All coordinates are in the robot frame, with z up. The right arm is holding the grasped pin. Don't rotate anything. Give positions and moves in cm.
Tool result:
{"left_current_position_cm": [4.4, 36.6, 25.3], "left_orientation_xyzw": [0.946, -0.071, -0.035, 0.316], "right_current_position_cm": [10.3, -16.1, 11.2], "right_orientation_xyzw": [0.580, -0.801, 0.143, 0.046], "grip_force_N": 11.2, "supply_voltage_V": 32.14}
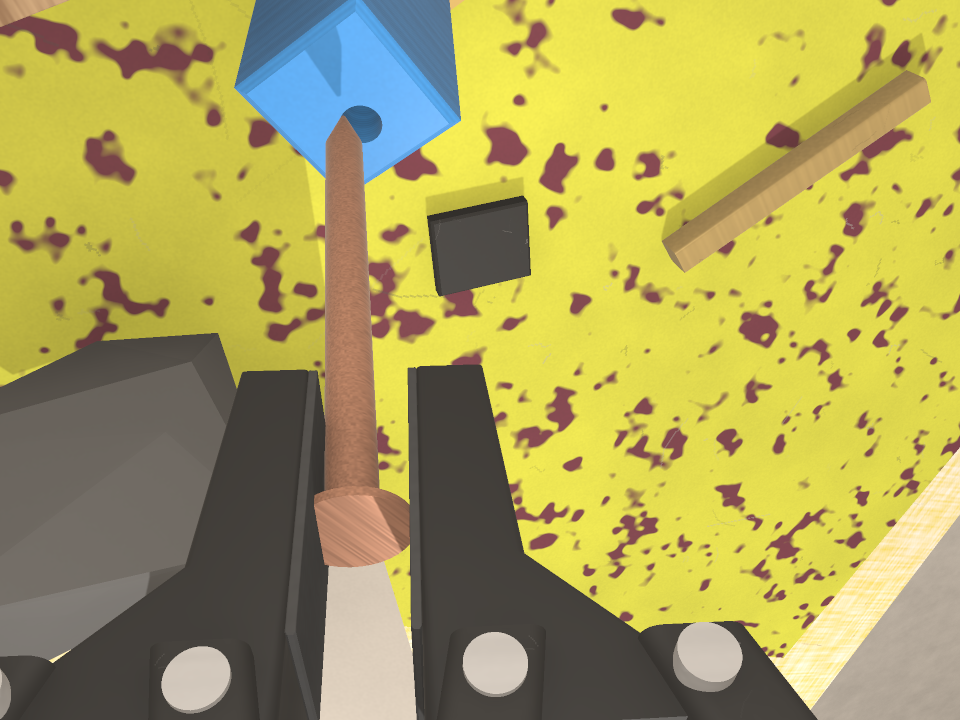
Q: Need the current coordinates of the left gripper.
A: [4.4, 36.6, 25.3]
